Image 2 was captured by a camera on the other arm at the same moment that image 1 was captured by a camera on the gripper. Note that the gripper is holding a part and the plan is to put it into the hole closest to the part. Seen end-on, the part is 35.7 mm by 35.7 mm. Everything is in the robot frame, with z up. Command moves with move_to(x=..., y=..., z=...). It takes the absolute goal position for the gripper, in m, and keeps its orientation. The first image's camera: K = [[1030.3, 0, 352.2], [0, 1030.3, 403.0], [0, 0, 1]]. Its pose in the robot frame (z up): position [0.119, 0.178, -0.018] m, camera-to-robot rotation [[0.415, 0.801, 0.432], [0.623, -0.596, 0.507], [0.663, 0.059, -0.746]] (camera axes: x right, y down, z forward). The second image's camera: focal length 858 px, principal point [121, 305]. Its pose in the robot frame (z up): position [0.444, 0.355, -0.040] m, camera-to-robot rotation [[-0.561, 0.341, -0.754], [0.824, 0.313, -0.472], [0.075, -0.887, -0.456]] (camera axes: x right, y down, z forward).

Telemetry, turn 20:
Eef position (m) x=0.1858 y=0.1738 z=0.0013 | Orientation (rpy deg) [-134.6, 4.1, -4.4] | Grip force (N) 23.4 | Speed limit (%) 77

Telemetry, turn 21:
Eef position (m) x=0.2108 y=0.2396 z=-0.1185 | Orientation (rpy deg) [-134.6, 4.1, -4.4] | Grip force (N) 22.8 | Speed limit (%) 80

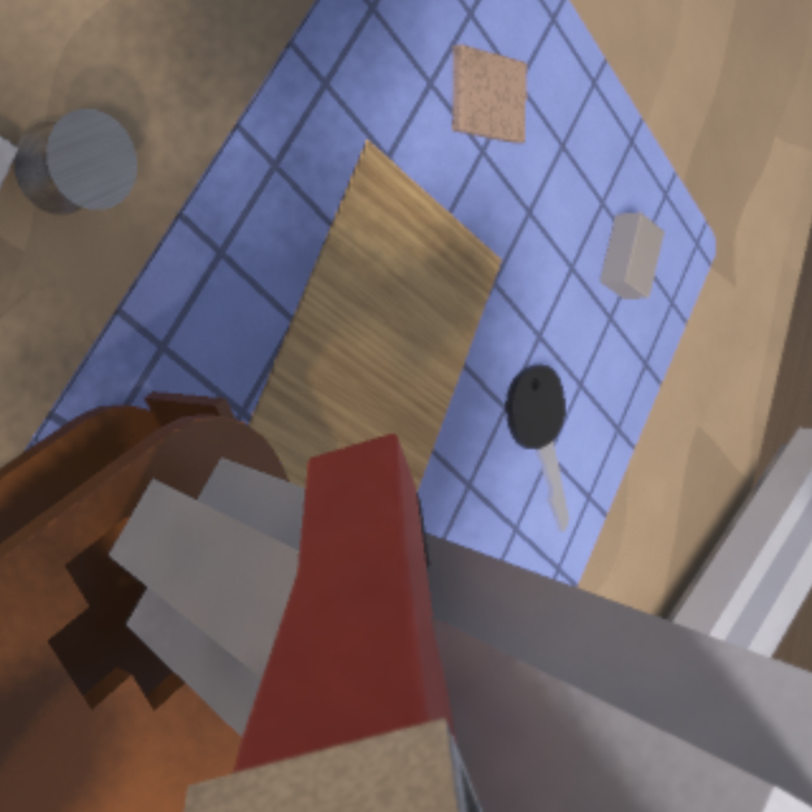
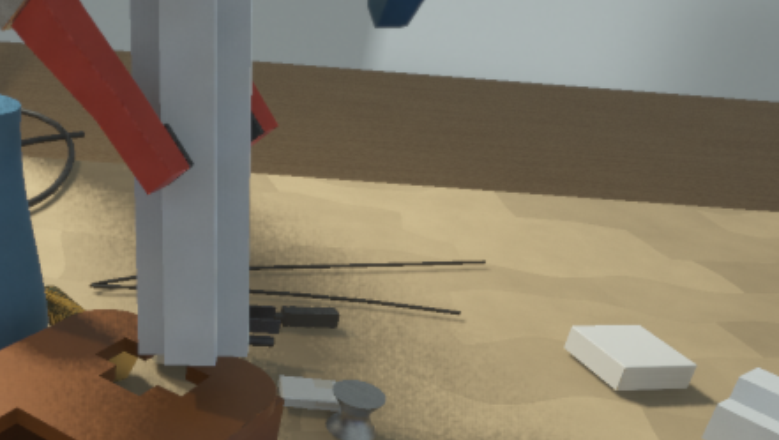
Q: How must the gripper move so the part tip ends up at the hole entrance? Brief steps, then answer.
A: Now at x=0.2108 y=0.2396 z=-0.1185
Move by x=0.0047 y=-0.0130 z=-0.0099
x: 0.2108 + 0.0047 = 0.2155
y: 0.2396 - 0.0130 = 0.2266
z: -0.1185 - 0.0099 = -0.1284
Answer: move_to(x=0.2155, y=0.2266, z=-0.1284)
